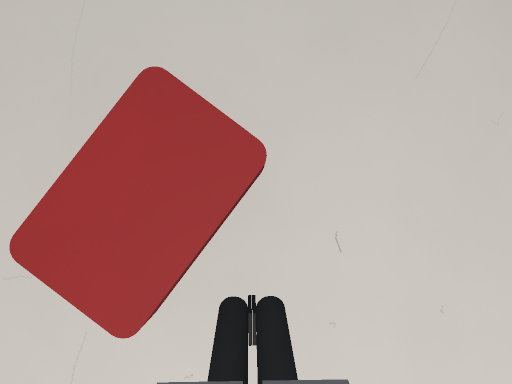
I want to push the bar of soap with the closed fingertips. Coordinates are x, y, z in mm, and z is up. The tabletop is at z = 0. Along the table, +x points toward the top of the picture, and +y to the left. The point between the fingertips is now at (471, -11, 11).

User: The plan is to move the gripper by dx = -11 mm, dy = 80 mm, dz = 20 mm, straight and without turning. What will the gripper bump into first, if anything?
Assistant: The bar of soap
